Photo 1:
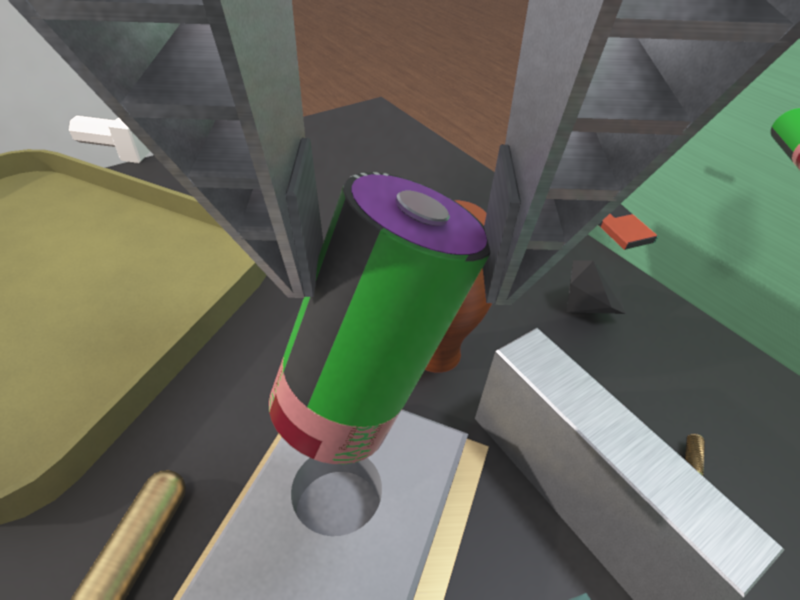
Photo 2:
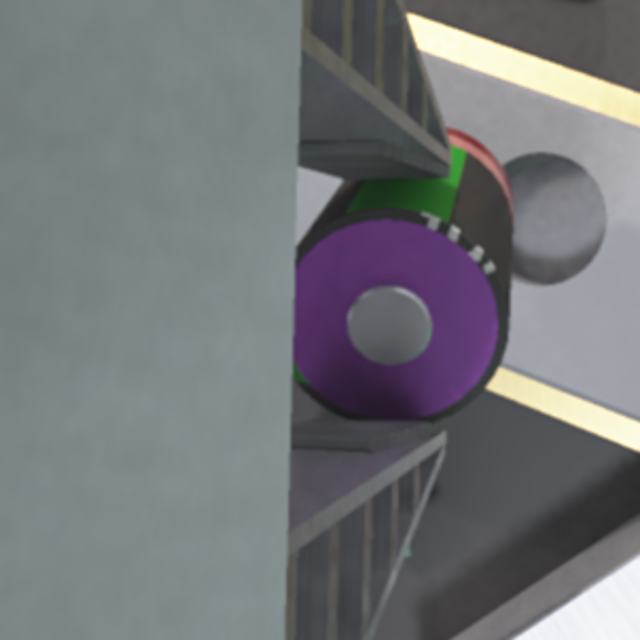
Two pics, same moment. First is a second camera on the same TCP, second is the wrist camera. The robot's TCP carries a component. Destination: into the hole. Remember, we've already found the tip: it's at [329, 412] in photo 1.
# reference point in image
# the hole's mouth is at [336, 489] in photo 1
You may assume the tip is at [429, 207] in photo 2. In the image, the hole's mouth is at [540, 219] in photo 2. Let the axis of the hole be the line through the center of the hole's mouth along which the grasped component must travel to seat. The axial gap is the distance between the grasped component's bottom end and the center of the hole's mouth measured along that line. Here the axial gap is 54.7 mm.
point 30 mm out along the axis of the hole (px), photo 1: [333, 439]
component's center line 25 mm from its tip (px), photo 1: [368, 326]
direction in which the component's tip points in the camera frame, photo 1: [-0.37, 0.76, 0.53]
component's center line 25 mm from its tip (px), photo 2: [413, 255]
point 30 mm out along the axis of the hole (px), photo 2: [509, 210]
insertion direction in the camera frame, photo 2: [0.17, 0.01, 0.98]
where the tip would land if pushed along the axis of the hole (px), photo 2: [504, 224]
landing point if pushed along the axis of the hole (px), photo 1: [337, 514]
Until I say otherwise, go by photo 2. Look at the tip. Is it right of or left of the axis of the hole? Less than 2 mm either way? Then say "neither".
left
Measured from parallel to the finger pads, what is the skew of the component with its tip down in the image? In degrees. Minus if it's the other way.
-20
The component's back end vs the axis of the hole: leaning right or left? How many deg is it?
10 degrees right
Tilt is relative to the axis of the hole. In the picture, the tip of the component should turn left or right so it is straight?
right
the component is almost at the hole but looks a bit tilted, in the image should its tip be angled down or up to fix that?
its tip should be angled down.
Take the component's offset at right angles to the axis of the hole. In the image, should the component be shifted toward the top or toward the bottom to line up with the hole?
Toward the top
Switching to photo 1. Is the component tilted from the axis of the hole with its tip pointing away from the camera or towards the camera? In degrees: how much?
8 degrees towards
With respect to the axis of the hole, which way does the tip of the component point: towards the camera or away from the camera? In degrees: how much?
8 degrees towards
